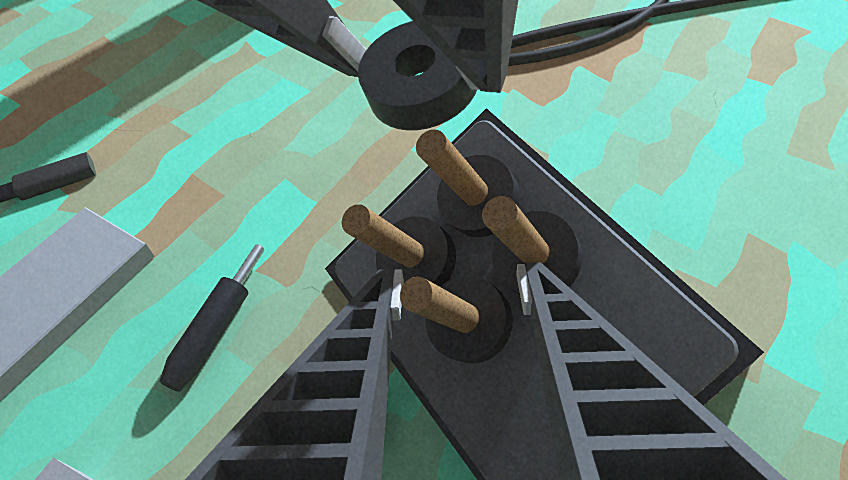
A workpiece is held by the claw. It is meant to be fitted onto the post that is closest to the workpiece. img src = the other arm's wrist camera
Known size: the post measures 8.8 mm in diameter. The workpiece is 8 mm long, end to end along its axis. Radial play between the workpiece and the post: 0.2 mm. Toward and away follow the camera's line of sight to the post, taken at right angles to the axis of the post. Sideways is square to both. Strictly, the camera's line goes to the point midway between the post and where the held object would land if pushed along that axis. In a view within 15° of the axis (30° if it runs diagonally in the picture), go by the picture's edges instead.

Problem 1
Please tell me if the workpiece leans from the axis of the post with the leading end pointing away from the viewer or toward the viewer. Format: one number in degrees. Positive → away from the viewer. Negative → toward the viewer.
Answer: -5
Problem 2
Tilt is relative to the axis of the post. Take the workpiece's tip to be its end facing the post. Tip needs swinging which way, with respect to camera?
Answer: Away from the camera.
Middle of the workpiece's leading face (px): (423, 87)
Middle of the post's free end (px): (430, 144)
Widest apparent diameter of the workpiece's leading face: 114 px
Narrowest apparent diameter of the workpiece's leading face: 80 px
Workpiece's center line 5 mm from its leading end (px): (418, 70)
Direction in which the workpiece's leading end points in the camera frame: [0.24, 0.49, 0.84]
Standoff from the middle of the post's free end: 22.9 mm
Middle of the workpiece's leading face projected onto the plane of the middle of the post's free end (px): (459, 132)
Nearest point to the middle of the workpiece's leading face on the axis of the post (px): (391, 101)
